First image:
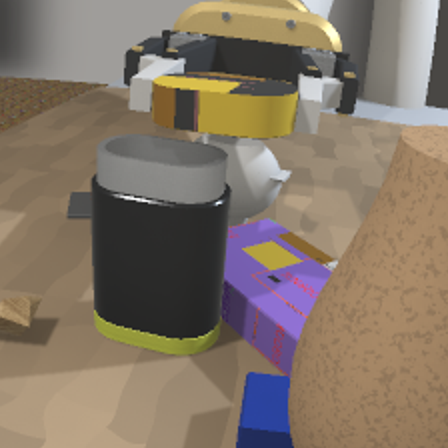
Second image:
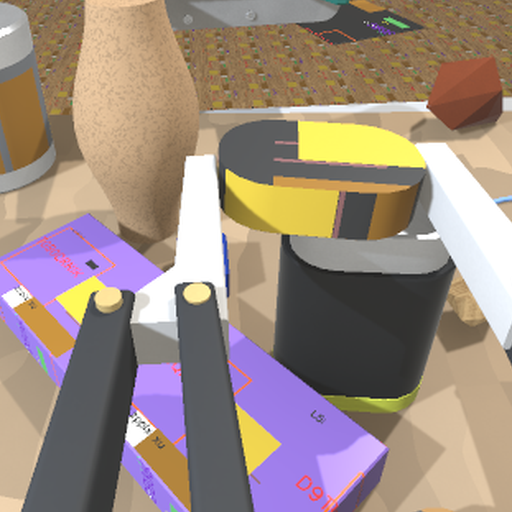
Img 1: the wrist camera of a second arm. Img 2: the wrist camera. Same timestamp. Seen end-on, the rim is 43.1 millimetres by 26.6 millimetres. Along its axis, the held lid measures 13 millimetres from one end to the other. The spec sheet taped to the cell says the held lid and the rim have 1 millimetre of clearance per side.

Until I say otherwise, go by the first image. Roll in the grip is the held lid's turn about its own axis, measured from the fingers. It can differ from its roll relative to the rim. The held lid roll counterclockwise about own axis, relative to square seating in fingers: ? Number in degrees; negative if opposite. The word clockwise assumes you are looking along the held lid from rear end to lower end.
-8
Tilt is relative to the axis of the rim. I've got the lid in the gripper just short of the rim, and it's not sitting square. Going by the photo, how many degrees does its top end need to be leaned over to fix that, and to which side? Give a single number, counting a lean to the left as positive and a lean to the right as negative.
-2°
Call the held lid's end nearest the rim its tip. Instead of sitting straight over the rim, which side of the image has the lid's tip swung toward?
Right
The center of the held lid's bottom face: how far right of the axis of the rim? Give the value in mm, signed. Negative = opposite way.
+20
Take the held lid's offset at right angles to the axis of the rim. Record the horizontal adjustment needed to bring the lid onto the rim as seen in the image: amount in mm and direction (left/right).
20 mm left
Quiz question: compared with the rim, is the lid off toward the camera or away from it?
Away from it
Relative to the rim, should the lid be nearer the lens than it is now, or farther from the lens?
Nearer
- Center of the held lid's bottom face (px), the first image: x=223, y=122
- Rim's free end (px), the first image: x=161, y=149
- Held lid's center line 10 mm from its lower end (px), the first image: x=224, y=92
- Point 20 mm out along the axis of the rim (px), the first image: x=164, y=89
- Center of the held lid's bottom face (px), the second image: x=312, y=198
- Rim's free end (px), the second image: x=373, y=206
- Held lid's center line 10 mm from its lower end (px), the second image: x=317, y=164
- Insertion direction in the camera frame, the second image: [0.04, 0.81, 0.58]
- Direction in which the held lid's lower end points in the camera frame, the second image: [0.01, 0.81, 0.58]
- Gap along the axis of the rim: 9 mm
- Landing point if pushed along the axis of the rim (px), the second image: x=309, y=227
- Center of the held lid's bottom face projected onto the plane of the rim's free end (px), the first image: x=221, y=148
